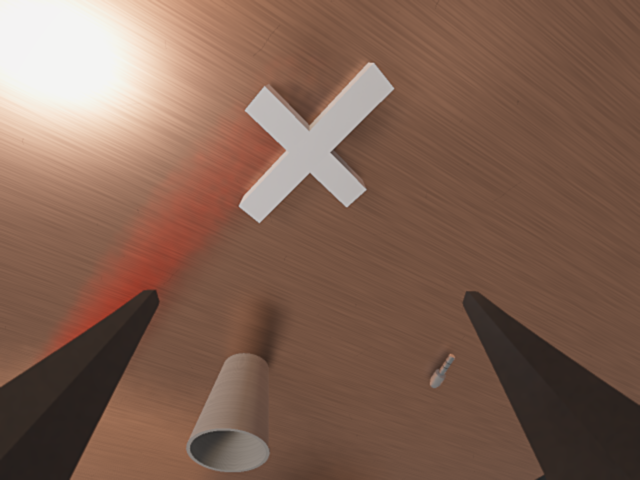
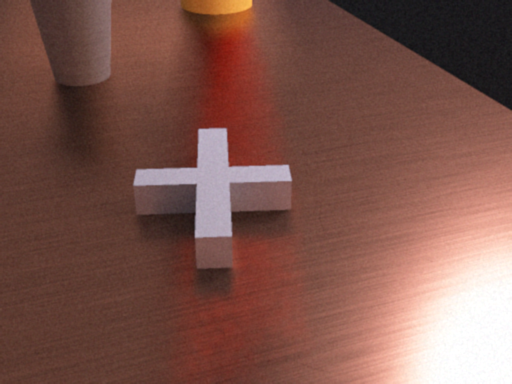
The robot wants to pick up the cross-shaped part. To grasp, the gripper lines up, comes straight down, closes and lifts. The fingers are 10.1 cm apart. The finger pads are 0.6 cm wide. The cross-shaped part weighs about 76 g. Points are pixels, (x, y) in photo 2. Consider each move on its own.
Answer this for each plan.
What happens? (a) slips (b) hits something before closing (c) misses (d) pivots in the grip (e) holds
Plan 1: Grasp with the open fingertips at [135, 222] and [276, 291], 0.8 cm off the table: a
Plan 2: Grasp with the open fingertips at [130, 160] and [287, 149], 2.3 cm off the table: c
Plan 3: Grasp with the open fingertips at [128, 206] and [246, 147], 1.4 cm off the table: e
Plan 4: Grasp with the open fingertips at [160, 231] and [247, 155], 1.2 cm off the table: e
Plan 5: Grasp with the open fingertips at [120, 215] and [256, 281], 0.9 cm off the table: a
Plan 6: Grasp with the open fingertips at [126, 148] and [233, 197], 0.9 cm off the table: b
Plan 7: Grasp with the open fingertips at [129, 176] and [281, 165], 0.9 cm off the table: e
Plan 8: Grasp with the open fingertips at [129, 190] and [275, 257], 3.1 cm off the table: c
